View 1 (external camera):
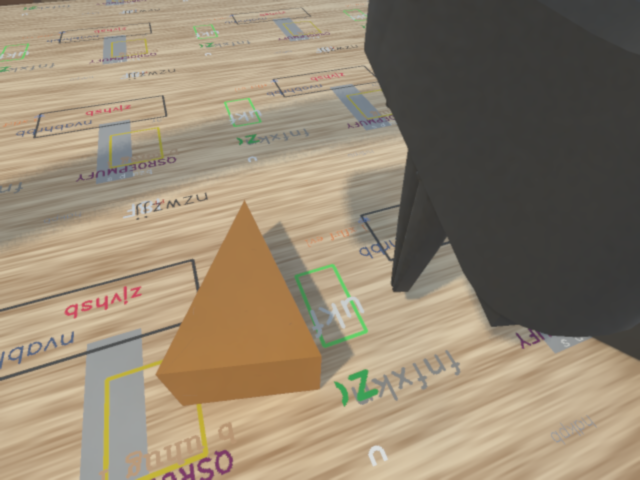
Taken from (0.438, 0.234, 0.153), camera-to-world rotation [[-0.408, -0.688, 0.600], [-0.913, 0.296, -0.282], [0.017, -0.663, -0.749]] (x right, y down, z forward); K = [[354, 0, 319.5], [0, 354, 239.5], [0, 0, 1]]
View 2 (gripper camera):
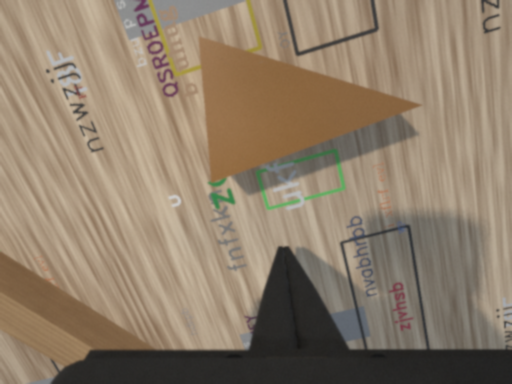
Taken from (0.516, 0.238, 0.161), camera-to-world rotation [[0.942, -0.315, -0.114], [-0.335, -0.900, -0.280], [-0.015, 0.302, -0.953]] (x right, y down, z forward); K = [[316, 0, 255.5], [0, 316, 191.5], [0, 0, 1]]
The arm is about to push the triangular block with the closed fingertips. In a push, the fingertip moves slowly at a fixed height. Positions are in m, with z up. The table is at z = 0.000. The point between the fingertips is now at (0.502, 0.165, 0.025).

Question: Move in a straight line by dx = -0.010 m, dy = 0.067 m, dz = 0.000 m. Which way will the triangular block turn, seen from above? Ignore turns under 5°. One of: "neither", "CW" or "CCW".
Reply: CW
